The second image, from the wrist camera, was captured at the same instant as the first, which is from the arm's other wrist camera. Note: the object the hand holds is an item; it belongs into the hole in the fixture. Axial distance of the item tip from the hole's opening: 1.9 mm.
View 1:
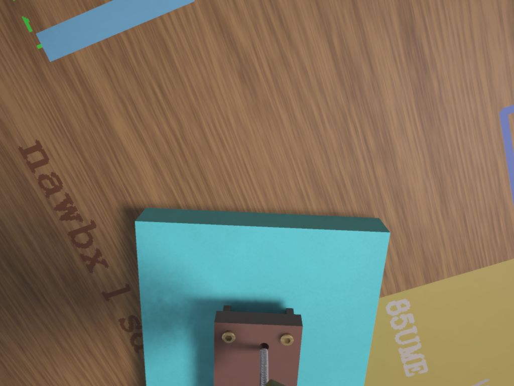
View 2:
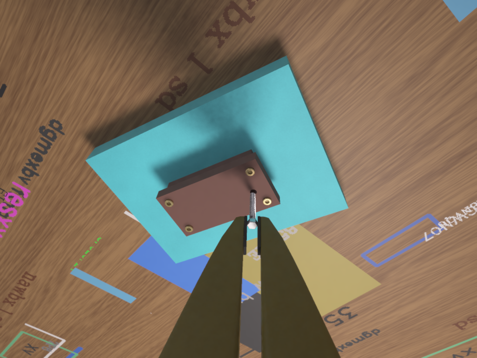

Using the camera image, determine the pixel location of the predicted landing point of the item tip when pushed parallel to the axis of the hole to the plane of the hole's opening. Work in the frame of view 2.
(252, 192)
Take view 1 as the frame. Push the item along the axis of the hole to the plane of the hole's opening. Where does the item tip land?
(264, 347)
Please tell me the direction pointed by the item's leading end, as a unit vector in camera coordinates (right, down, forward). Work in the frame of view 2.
[0.04, -0.57, 0.82]
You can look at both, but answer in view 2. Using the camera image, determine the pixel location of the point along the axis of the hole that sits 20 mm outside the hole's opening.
(252, 216)
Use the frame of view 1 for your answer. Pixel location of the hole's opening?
(264, 346)
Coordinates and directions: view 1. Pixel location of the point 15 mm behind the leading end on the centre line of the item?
(264, 383)
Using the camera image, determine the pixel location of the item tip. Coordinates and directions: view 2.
(252, 194)
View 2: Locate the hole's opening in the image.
(253, 192)
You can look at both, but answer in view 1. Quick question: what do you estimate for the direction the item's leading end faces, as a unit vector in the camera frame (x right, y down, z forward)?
[0.02, -0.31, 0.95]
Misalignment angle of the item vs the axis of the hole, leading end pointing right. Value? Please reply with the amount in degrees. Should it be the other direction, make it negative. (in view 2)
-0.5
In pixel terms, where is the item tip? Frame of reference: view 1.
(264, 351)
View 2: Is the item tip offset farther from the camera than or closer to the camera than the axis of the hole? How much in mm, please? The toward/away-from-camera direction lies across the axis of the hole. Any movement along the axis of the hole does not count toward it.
farther, 0.2 mm
